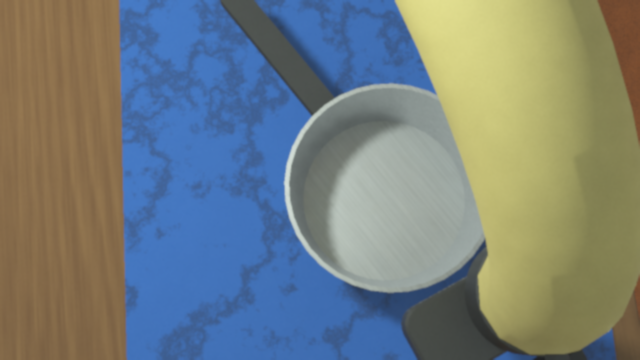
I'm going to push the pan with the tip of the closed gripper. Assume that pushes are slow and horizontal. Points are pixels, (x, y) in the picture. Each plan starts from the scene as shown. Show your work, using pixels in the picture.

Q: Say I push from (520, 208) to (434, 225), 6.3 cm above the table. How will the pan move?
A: Center of mass: (380, 188)
Looking along the push, its line passes 4.4 cm left of the center of mass.
Pushing on the left turns it clockwise.
Answer: It slides, and turns clockwise by about 20° (seen from above).

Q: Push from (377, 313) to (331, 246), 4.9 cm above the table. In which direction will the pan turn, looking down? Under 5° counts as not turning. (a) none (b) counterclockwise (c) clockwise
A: Center of mass: (380, 188)
Looking along the push, its line passes 6.4 cm left of the center of mass.
Pushing on the left turns it clockwise.
Answer: c

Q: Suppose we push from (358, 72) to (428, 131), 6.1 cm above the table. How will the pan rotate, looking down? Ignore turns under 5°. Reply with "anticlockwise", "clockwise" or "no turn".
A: Center of mass: (380, 188)
Looking along the push, its line passes 5.4 cm left of the center of mass.
Pushing on the left turns it clockwise.
Answer: clockwise
